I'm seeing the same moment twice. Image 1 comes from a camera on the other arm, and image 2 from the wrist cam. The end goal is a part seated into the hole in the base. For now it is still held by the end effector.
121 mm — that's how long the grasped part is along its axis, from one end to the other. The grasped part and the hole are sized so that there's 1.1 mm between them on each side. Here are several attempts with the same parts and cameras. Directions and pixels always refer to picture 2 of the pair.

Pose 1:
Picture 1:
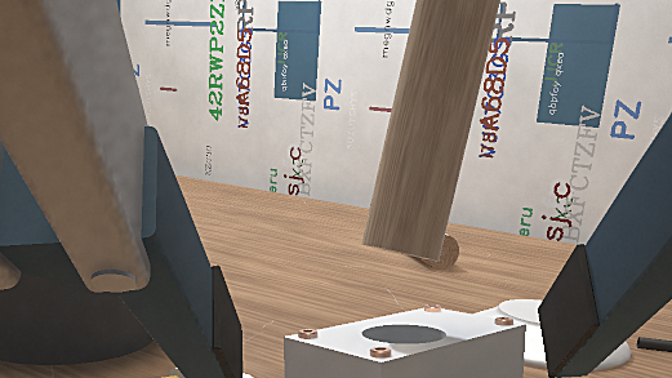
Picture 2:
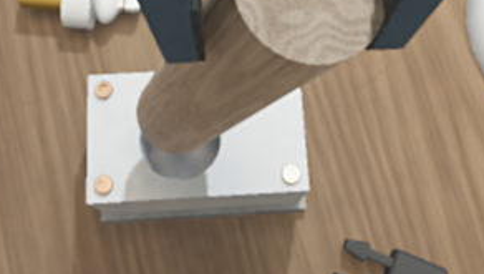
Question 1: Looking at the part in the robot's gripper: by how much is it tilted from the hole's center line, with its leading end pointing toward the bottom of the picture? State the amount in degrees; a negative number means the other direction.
-3

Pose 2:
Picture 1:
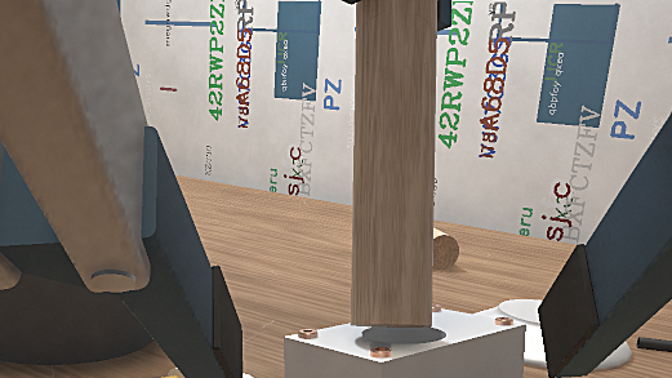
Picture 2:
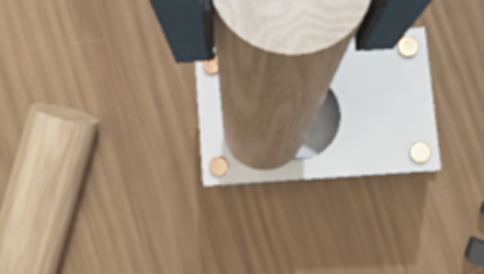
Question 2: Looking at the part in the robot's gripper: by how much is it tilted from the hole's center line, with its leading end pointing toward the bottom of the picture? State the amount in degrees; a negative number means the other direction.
11
